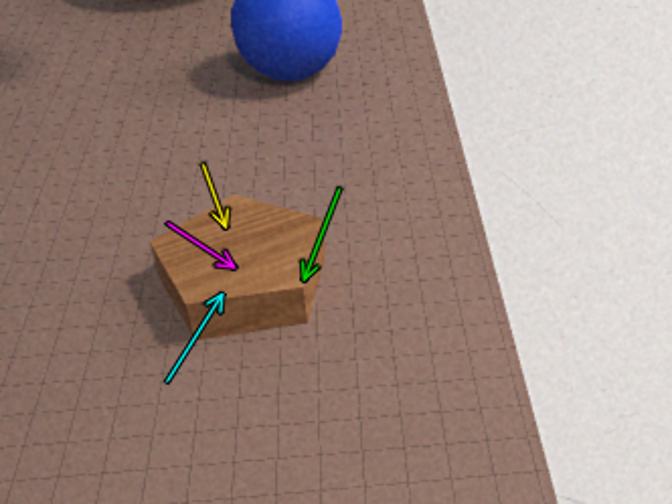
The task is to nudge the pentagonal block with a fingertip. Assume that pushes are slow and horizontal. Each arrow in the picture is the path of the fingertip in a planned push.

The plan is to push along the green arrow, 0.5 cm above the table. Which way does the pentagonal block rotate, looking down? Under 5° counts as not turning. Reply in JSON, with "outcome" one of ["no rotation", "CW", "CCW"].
{"outcome": "CW"}
